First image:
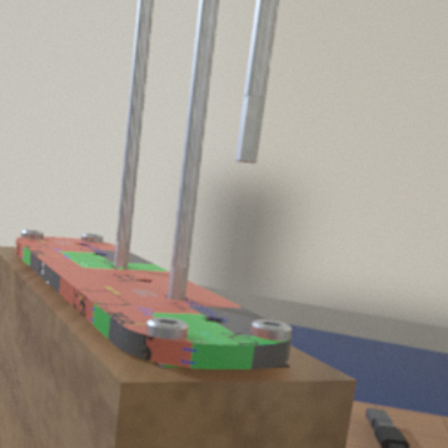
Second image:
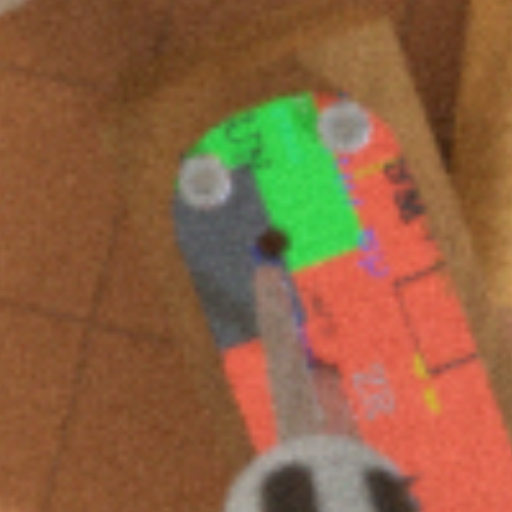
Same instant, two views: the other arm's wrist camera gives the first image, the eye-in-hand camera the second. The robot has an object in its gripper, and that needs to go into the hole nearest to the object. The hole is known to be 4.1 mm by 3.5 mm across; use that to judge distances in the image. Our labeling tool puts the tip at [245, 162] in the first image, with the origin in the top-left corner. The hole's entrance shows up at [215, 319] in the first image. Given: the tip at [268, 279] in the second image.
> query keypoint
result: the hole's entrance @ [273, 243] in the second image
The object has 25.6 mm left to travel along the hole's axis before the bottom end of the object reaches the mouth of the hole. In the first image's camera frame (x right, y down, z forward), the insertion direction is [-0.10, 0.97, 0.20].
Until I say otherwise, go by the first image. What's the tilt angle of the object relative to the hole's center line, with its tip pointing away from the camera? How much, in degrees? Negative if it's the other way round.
-1
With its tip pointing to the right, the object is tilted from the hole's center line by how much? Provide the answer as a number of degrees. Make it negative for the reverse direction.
-1
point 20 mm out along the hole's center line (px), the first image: [230, 197]
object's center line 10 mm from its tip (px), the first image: [254, 96]
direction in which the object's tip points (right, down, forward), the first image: [-0.11, 0.97, 0.19]
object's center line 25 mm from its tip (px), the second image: [278, 326]
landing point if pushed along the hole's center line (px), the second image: [257, 242]
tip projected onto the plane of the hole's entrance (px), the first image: [225, 320]
